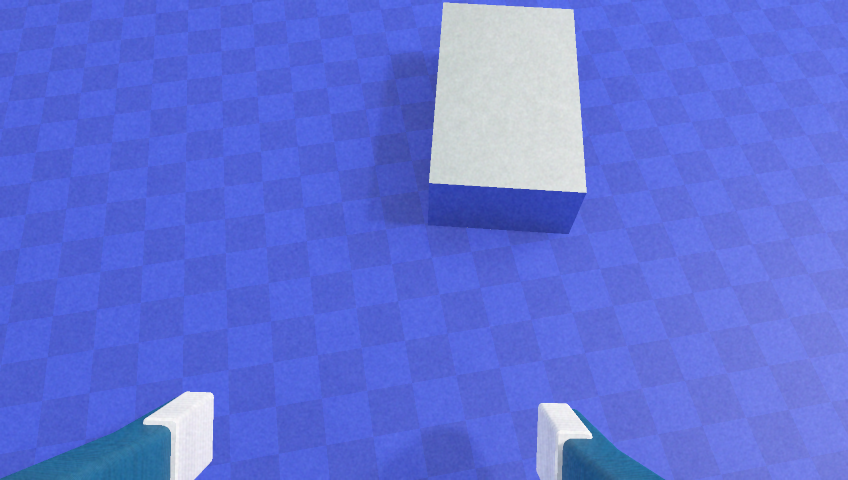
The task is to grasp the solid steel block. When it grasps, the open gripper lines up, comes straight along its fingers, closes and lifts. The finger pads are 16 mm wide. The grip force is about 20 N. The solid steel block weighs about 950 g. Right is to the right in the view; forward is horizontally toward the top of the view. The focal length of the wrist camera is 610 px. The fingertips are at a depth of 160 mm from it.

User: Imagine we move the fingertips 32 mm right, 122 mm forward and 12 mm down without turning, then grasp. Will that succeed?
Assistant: Yes
